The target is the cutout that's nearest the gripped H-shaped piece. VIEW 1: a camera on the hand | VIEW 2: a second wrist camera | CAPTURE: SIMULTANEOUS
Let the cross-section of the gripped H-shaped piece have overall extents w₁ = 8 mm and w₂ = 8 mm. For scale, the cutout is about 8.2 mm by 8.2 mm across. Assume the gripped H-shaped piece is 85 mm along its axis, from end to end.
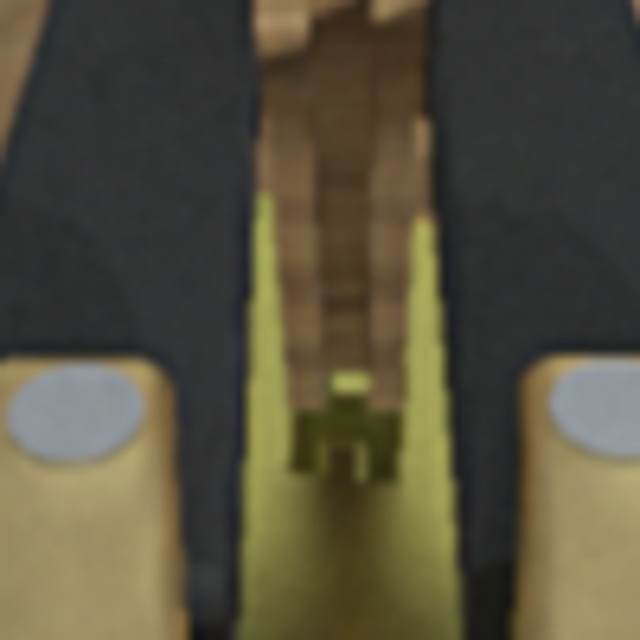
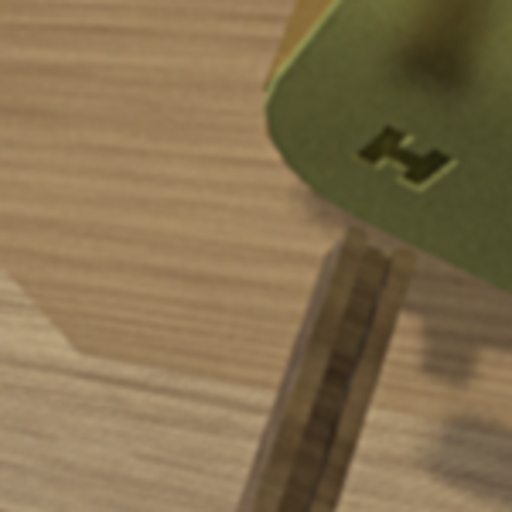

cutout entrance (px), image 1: [346, 417]
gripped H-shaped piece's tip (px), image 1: [344, 351]
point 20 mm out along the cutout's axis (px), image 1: [345, 320]
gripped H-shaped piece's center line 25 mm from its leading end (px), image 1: [343, 223]
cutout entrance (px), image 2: [404, 159]
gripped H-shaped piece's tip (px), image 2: [371, 252]
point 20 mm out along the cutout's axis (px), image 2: [349, 320]
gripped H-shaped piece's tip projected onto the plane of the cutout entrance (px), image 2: [401, 162]
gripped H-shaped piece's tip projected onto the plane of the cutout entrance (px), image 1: [345, 405]

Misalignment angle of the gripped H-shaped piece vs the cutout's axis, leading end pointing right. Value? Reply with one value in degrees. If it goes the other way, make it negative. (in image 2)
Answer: 0

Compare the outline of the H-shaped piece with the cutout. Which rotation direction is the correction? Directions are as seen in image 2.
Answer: Clockwise

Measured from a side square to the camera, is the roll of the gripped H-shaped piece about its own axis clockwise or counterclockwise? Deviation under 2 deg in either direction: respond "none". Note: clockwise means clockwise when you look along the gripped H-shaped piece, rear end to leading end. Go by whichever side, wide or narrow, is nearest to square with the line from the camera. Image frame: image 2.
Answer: clockwise
